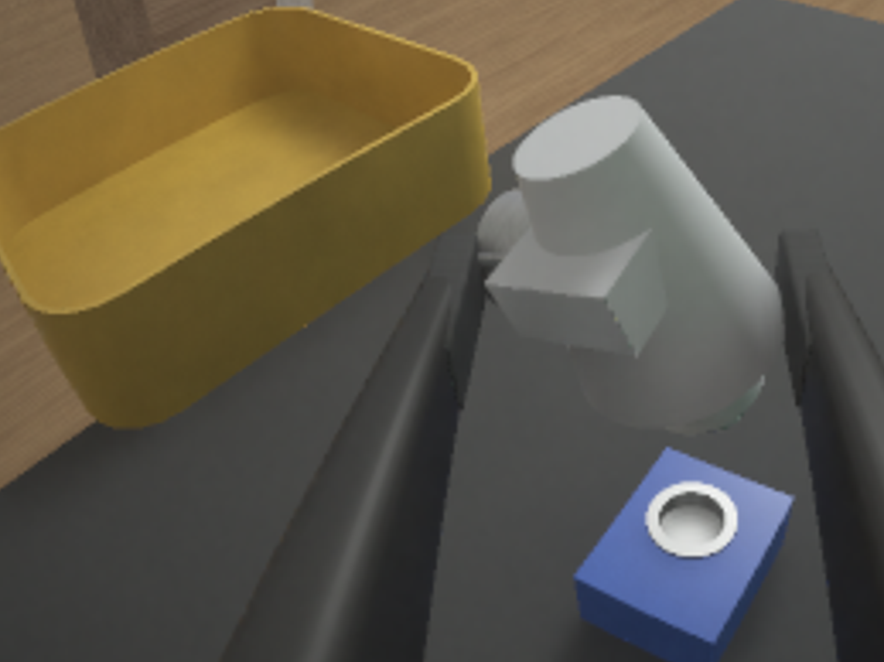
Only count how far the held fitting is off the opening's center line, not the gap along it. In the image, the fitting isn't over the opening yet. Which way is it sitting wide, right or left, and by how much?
Right, 3.0 mm
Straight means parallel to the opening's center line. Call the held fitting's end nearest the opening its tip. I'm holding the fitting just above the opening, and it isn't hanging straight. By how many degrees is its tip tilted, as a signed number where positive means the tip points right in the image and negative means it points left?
21°
